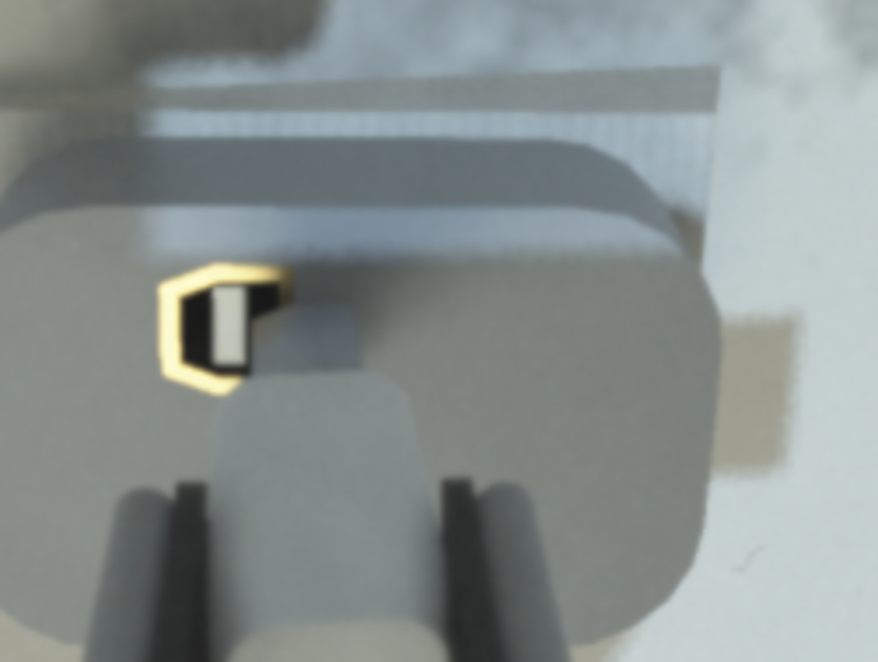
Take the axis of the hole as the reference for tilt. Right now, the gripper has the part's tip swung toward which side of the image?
Left

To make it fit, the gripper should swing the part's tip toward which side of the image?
Right

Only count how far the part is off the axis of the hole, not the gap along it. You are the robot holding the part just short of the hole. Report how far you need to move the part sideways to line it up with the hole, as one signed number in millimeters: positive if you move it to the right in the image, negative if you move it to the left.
-6 mm
